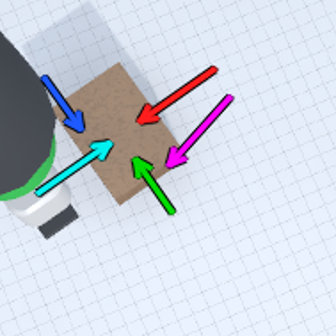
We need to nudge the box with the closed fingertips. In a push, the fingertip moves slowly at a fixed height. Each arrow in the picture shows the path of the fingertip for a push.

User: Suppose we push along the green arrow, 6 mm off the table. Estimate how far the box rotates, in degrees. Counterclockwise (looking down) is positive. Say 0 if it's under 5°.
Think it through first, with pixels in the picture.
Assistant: The push goes from (171, 211) to (135, 160).
In the picture, it goes mostly up.
The center of mass is at (119, 134).
The push's line passes through the center of mass.
Pushing up, through the center of mass, slides it with almost no turn.
Answer: 0
